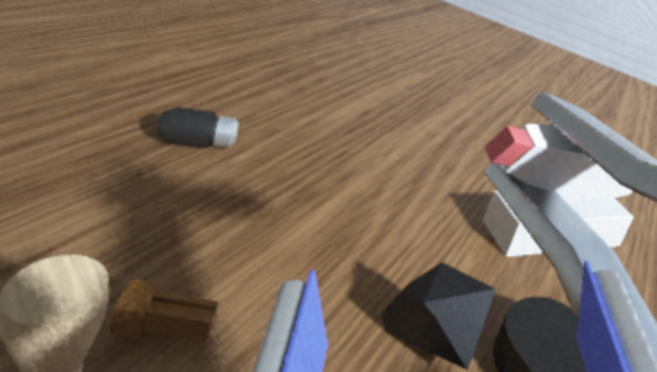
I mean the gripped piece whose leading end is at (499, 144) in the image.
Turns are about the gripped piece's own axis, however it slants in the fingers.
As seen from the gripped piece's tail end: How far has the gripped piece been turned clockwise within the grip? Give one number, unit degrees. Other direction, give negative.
-17
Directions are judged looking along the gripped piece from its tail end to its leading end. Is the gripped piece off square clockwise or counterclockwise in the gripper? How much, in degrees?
counterclockwise, 17°
